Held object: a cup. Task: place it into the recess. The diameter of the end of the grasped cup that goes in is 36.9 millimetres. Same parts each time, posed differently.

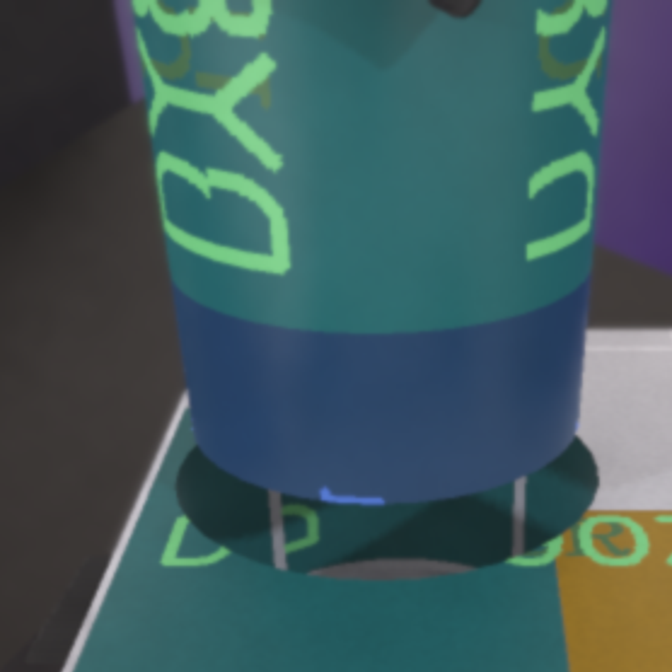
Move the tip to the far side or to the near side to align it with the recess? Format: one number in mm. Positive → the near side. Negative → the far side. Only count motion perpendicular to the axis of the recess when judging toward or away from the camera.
0.0
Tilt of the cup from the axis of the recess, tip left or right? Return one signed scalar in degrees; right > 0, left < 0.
0
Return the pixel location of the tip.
(386, 412)
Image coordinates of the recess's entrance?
(388, 469)
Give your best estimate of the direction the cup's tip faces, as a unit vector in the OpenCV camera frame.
[0.00, 0.85, 0.53]

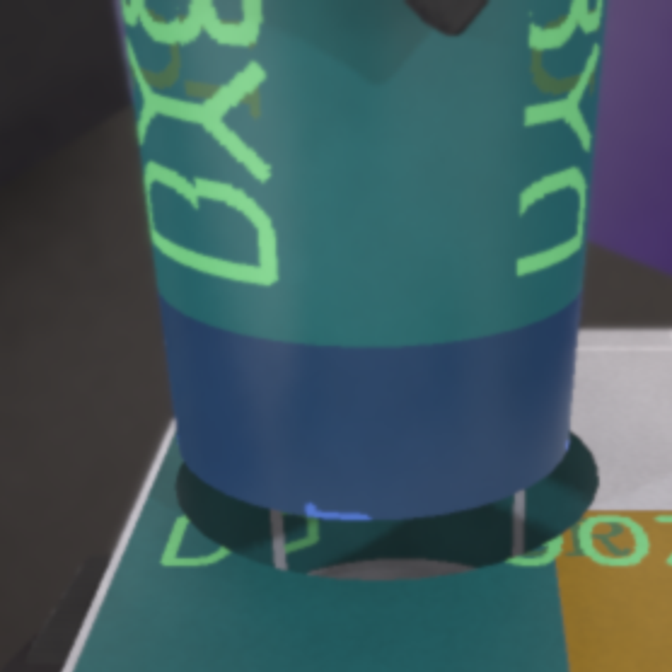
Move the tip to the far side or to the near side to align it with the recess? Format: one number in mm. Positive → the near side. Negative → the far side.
-1.9
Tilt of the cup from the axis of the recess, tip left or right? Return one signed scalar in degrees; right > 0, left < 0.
-1
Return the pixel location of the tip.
(374, 429)
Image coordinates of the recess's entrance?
(388, 469)
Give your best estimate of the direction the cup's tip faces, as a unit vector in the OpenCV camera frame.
[-0.01, 0.86, 0.51]

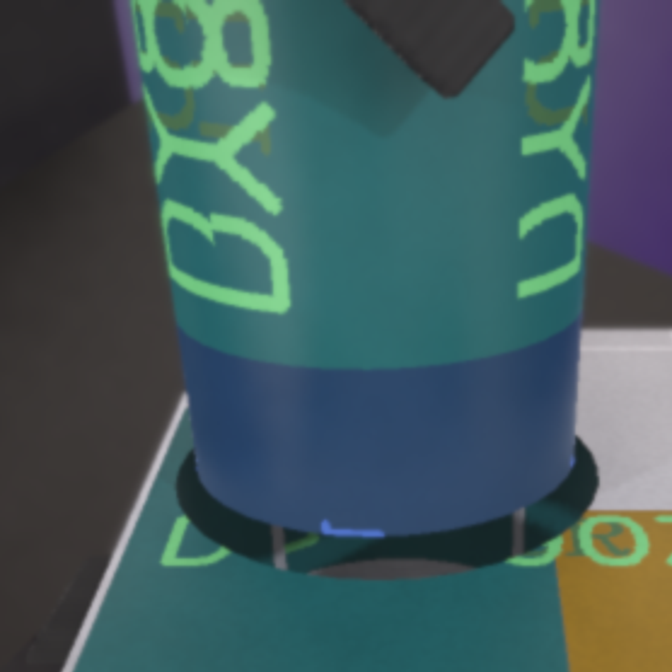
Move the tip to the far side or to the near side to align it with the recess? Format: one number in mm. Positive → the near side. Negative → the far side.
1.0
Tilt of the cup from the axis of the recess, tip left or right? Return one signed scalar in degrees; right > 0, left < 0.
1
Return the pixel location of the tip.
(386, 451)
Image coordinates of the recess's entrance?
(388, 469)
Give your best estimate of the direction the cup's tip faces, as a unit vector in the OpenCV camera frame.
[0.01, 0.88, 0.48]

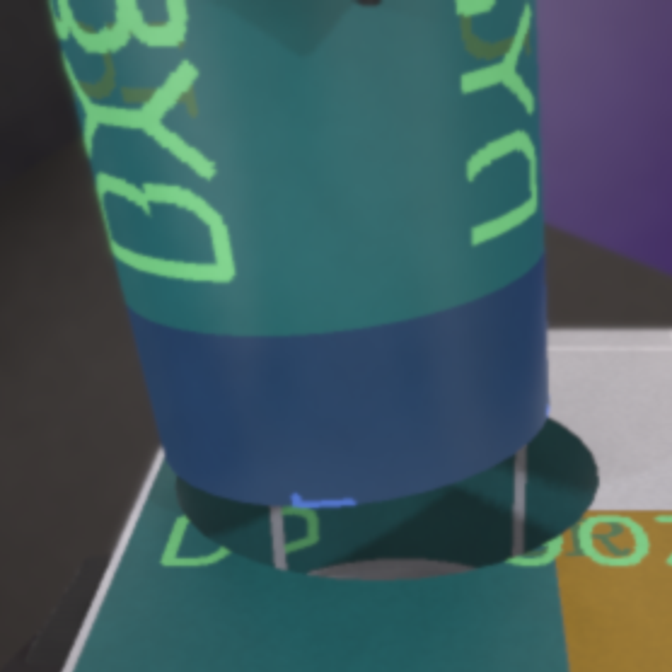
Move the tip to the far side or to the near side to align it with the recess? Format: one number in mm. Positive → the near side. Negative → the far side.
-0.7
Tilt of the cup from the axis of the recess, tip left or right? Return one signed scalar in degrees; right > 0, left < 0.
5
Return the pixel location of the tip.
(356, 415)
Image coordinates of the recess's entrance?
(388, 469)
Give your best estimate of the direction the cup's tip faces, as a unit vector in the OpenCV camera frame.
[0.09, 0.85, 0.51]

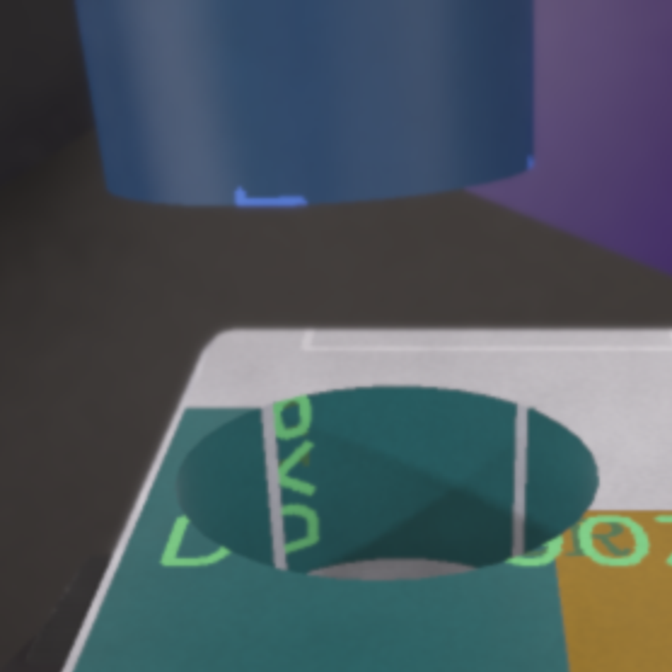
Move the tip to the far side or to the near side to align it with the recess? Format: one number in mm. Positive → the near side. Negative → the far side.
1.2
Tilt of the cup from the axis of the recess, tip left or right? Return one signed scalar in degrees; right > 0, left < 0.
2
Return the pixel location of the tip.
(322, 171)
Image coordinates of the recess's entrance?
(388, 469)
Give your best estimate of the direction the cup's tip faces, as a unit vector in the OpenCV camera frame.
[0.04, 0.91, 0.42]
